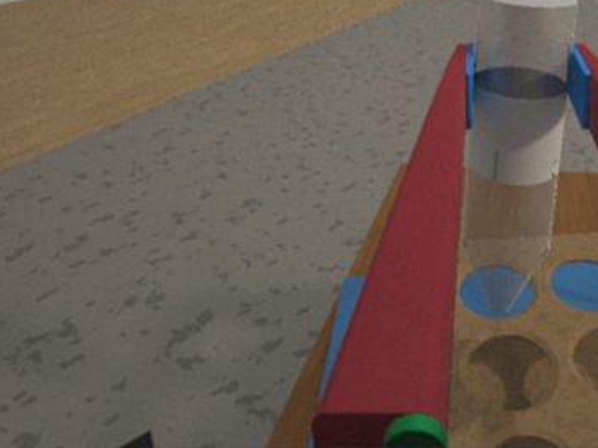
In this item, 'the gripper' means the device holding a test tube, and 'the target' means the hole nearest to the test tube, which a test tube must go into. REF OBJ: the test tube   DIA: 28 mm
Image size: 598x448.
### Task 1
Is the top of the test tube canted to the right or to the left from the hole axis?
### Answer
right
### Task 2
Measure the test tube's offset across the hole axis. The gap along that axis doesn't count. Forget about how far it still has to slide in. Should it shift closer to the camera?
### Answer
Yes
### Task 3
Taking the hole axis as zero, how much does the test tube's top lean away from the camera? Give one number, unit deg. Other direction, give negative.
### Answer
1
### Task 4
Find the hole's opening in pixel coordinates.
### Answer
x=509, y=367
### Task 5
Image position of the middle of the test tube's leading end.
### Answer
x=499, y=306
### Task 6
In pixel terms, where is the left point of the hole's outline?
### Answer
x=465, y=365
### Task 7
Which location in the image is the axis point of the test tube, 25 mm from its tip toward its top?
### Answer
x=505, y=237
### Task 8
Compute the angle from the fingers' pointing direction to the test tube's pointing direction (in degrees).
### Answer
91
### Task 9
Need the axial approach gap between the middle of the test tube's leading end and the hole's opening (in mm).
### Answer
21.3
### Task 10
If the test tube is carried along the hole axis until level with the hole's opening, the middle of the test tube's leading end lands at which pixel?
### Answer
x=498, y=360
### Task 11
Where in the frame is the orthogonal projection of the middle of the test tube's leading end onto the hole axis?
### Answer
x=509, y=312
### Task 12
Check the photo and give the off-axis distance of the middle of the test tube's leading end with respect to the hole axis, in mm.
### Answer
4.3
